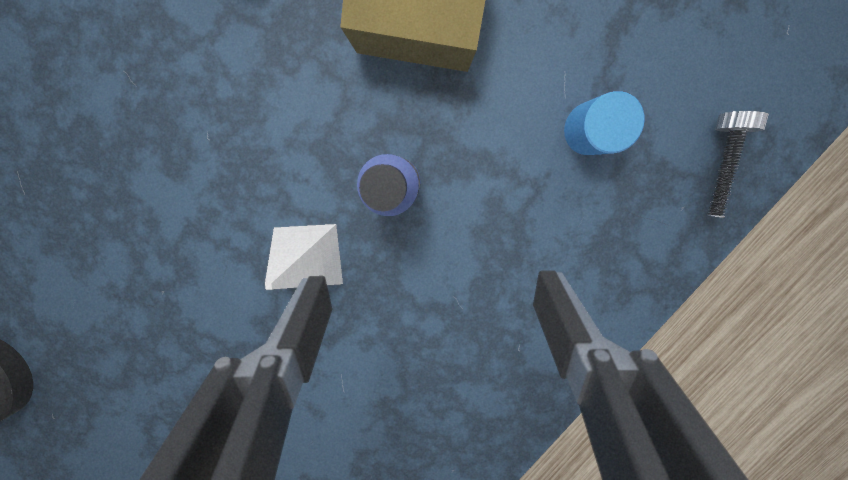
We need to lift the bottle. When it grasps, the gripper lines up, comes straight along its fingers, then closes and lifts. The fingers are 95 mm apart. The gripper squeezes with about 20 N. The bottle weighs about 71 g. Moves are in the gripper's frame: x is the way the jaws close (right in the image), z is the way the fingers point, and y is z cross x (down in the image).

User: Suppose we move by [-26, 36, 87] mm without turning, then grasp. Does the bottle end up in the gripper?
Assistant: No.

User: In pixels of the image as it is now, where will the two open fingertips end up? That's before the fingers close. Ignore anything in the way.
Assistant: [330, 252] and [459, 249]

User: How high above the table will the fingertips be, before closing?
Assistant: 51 mm

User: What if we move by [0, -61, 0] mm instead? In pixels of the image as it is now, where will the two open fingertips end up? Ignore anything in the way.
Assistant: [300, 166] and [558, 159]

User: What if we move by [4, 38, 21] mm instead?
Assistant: [356, 319] and [522, 315]

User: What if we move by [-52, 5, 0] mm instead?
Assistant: [222, 302] and [423, 298]

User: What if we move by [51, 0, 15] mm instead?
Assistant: [438, 270] and [631, 266]
